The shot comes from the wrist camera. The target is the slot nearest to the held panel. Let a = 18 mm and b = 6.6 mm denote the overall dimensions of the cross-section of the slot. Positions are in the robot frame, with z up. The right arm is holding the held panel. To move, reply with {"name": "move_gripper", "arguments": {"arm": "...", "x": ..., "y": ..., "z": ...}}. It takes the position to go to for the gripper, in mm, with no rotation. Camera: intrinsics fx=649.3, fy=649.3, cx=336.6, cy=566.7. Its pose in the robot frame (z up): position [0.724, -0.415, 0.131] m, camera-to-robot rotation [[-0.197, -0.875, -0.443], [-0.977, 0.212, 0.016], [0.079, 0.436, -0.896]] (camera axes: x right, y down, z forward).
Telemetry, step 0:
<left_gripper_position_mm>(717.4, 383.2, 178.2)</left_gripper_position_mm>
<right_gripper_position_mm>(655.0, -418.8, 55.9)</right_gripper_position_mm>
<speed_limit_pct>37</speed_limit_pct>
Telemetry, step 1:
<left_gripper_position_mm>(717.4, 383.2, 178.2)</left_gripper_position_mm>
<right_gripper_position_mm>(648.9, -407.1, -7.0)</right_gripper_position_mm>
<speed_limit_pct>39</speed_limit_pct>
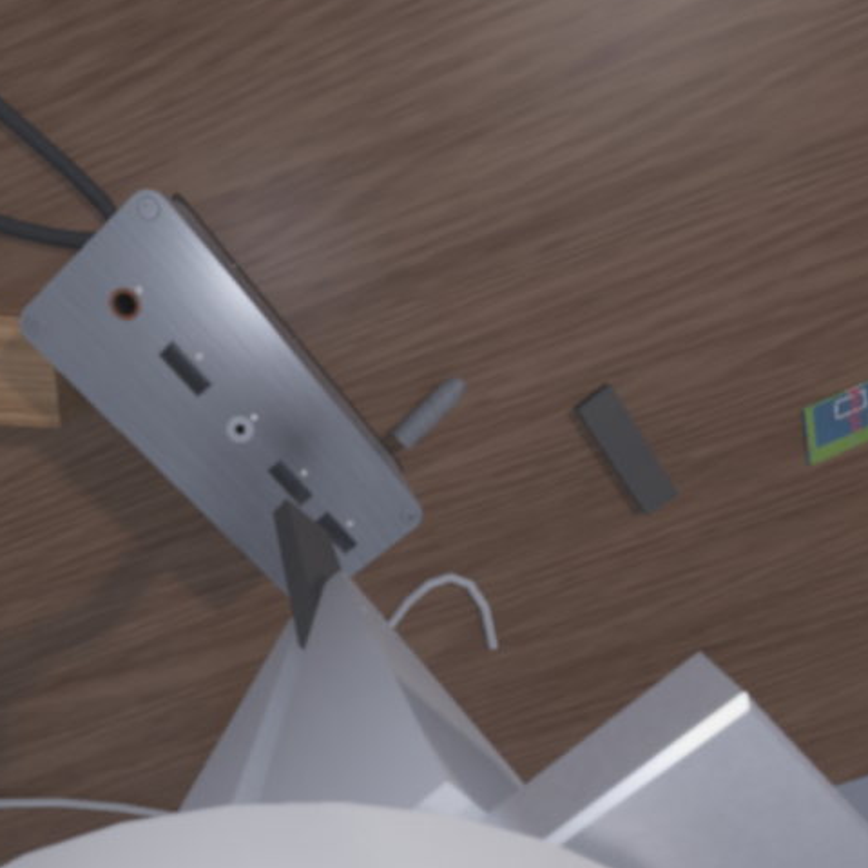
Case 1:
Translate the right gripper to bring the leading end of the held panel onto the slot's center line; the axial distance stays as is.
{"name": "move_gripper", "arguments": {"arm": "right", "x": 647.3, "y": -404.1, "z": -7.0}}
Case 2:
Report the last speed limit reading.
39%
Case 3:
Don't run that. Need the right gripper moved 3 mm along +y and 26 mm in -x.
{"name": "move_gripper", "arguments": {"arm": "right", "x": 622.9, "y": -404.1, "z": -7.0}}
